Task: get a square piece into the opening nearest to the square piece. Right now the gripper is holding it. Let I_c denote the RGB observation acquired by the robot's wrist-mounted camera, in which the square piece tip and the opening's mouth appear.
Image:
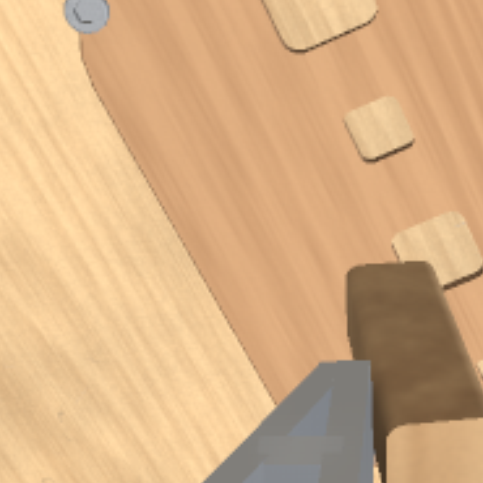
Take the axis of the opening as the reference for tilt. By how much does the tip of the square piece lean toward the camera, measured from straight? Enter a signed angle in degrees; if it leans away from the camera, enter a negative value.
2°

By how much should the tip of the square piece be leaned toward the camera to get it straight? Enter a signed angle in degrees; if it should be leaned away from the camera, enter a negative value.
-2°

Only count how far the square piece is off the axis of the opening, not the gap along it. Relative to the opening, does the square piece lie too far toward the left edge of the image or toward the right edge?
It lies too far toward the right edge.

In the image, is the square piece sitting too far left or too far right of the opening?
Right

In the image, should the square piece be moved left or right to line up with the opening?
Left

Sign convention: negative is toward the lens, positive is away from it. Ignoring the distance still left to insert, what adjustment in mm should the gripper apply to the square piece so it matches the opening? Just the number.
4.3

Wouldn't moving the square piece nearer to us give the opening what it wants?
No

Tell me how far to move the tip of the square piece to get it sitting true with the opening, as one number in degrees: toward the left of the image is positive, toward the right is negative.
-8°

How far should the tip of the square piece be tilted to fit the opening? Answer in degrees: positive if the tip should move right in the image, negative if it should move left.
+8°

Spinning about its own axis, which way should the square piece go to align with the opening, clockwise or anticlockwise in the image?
It should go anticlockwise.
